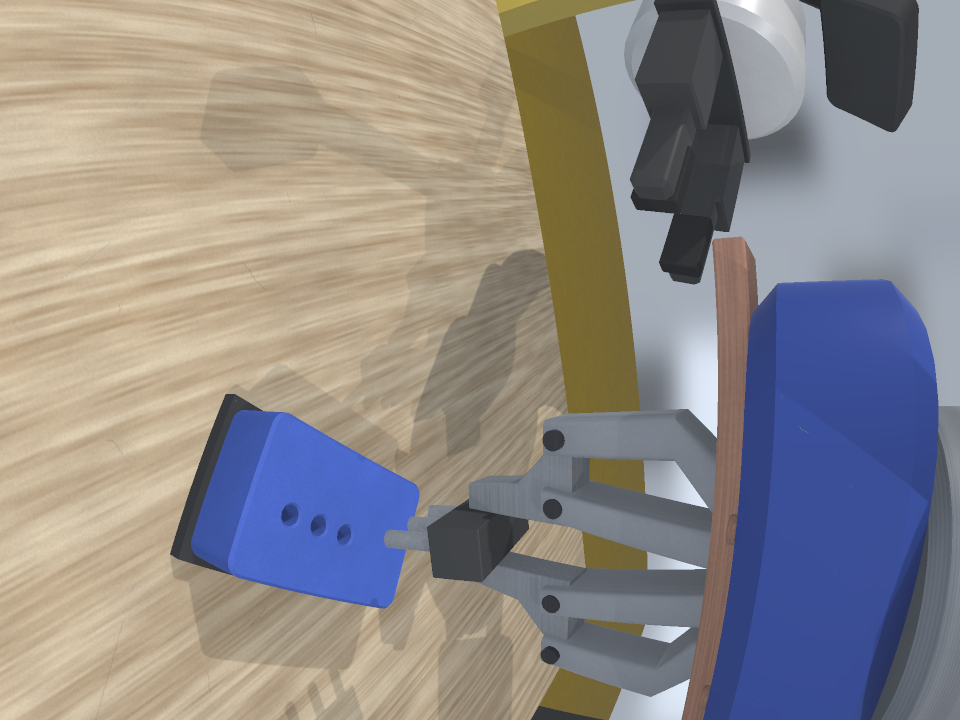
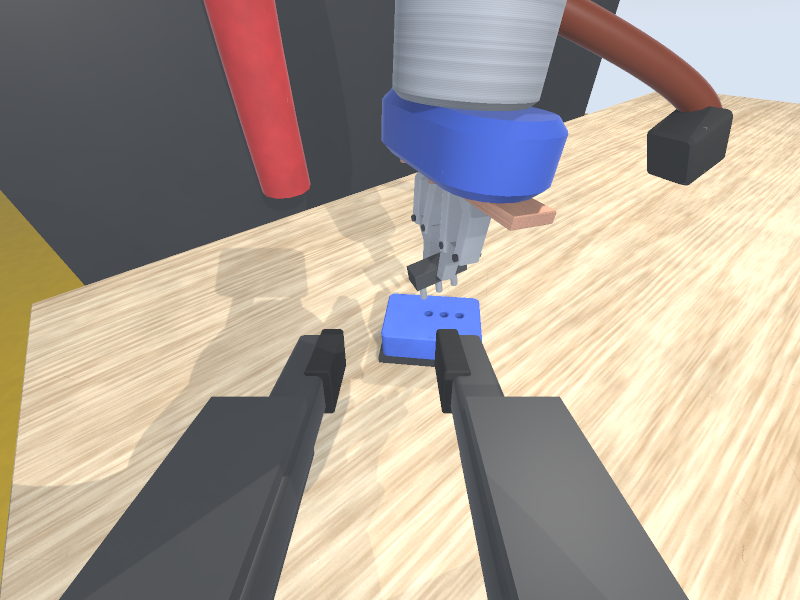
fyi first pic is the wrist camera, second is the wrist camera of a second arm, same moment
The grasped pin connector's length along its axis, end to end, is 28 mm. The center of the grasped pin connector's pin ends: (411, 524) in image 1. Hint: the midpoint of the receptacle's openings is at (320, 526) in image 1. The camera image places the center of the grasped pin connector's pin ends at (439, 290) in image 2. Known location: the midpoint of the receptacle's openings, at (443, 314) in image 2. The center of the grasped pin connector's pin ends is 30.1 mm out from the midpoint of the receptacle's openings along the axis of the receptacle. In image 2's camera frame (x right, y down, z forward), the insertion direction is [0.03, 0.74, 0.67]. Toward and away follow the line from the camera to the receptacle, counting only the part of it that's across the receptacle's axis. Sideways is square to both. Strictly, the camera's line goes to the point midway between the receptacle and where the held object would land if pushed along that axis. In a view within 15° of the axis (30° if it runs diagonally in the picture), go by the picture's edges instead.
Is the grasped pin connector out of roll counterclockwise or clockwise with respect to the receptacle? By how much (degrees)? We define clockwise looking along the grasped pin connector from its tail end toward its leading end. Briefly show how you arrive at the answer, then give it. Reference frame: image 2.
Across its leading end, its midline runs from (421, 298) to (456, 282)
Matched to the receptacle, that would run from (419, 290) to (459, 289)
So it's rolled about 30° counterclockwise
Final answer: counterclockwise, 30 degrees
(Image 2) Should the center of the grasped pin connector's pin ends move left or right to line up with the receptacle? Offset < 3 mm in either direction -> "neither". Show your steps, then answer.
Leading end at (439, 290), receptacle at (443, 314)
Gap along the axis ≈ 30.1 mm
Pushed straight in, it lands at (437, 320)
Its miss has a component of 6.2 px left
Scale that way ≈ 1.3 px/mm
Offset = 6.2 / 1.3 = 4.8 mm
Final answer: right
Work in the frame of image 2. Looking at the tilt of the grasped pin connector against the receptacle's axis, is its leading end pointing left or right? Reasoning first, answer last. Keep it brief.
Leading end at (439, 290)
20 mm back along its center line: (437, 269)
If it were straight, that would be at (440, 267)
The difference has a component of 3.2 px left
At about 1.51 px/mm, that's 3.2 / 1.51 = 2.1 mm
Its tail end leans asin(2.1 / 20) = 6° that way, so its leading end points right
Final answer: right
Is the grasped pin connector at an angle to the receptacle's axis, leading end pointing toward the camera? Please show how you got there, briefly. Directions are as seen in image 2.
Leading end at (439, 290)
20 mm back along its center line: (437, 269)
If it were straight, that would be at (440, 267)
The difference has a component of 2.1 px toward the camera
At about 0.91 px/mm, that's 2.1 / 0.91 = 2.3 mm
Its tail end leans asin(2.3 / 20) = 7° that way, so its leading end points away from the camera
Final answer: no
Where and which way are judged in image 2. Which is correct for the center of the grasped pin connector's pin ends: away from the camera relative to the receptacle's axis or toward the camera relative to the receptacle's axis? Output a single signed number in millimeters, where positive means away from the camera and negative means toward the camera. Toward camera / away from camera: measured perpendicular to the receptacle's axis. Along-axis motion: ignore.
-7.0
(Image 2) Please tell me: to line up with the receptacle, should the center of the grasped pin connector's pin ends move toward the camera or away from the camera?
away
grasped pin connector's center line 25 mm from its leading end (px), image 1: (496, 529)
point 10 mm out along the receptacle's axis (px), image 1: (342, 532)
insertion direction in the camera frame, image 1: [-0.86, 0.04, 0.50]
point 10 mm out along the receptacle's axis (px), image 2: (444, 304)
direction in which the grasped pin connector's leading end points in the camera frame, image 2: [0.15, 0.66, 0.74]
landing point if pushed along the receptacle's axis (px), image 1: (336, 509)
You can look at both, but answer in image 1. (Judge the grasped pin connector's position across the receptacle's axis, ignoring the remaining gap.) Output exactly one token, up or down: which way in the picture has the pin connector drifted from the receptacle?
up
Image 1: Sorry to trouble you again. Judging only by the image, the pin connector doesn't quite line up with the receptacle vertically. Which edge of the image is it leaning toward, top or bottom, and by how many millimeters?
Top, 6.4 mm
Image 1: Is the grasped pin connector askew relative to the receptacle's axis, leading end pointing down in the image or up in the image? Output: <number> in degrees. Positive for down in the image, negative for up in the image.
+6
